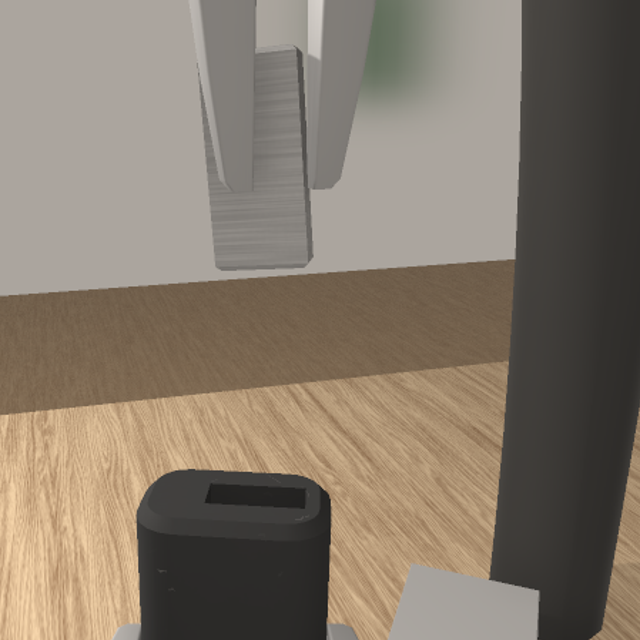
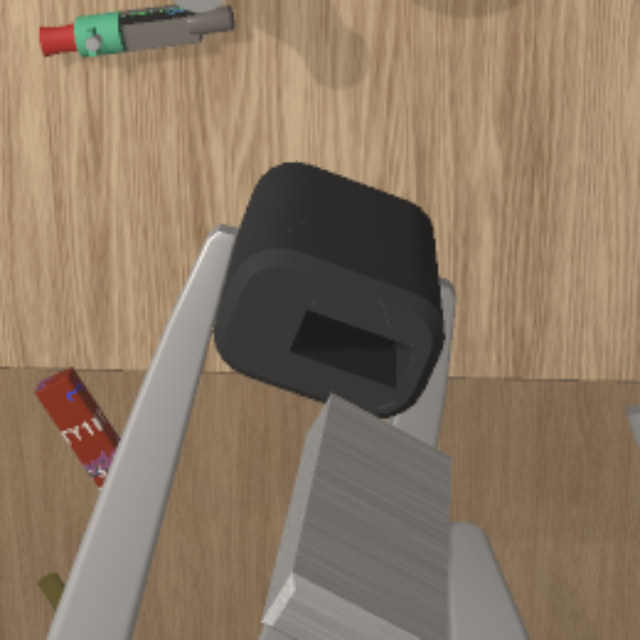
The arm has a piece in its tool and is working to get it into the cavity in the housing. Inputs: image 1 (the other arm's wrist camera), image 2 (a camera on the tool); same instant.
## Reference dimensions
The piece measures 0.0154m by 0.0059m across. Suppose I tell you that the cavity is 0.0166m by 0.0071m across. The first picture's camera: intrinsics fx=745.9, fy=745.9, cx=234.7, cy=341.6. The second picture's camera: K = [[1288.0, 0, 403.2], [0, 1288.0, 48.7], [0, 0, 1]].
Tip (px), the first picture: (265, 267)
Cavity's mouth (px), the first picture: (256, 495)
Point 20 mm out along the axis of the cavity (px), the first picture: (257, 383)
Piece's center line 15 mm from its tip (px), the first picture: (258, 175)
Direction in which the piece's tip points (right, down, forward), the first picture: [0.08, 0.96, 0.27]
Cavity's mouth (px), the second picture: (352, 349)
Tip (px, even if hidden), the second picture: (379, 441)
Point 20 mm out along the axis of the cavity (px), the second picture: (349, 426)
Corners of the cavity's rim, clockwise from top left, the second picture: (306, 309), (415, 347), (396, 389), (289, 351)
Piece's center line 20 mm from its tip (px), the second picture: (365, 548)
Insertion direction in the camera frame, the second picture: [-0.02, -0.26, 0.96]
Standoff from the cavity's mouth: 37.2 mm
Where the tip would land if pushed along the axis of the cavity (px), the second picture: (379, 294)
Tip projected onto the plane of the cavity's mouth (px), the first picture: (262, 471)
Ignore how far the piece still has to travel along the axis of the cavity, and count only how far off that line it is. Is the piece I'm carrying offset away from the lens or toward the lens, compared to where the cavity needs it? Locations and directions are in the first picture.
It's offset away from the lens.
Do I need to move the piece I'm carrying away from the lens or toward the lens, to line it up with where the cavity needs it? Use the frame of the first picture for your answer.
I need to move it toward the lens.
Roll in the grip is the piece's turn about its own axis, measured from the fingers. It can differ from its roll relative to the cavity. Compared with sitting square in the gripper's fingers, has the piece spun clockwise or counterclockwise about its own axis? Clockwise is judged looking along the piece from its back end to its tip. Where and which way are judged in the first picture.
Clockwise
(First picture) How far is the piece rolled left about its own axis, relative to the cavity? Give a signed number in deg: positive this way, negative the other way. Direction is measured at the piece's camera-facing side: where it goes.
7.2
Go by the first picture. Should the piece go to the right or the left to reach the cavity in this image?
The left
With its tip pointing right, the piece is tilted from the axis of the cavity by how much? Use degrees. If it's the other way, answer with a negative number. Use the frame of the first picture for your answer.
4.6
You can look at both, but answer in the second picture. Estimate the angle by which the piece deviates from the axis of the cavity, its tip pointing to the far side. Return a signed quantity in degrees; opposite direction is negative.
1.9
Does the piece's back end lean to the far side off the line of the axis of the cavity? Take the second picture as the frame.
No
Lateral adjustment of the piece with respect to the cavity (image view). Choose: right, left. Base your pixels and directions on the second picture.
Left
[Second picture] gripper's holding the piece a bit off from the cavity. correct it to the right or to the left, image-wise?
to the left
